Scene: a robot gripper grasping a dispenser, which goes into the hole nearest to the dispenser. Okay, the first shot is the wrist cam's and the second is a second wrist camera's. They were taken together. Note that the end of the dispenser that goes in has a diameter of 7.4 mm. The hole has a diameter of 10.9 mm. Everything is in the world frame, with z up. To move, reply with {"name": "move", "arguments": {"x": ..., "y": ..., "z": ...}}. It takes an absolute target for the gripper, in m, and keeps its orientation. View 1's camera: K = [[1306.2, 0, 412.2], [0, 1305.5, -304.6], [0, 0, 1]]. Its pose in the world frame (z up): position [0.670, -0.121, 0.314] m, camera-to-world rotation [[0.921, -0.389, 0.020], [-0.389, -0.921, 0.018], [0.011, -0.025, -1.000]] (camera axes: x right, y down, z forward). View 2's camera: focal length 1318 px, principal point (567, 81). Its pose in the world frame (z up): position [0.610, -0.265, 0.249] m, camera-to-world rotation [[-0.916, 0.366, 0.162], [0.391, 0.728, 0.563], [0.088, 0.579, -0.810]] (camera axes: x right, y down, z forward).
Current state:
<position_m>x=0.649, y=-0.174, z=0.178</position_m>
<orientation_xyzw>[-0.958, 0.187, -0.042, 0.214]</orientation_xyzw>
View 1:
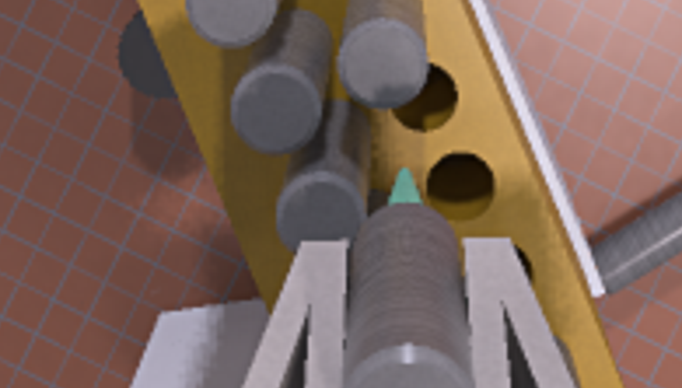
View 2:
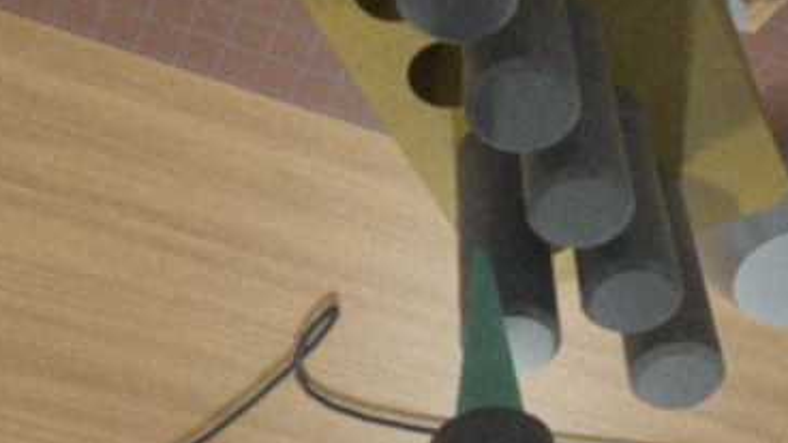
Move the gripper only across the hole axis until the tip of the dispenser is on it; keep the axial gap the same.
{"name": "move", "arguments": {"x": 0.652, "y": -0.175, "z": 0.178}}
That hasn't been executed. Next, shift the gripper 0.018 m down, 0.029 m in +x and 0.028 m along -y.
{"name": "move", "arguments": {"x": 0.678, "y": -0.202, "z": 0.160}}
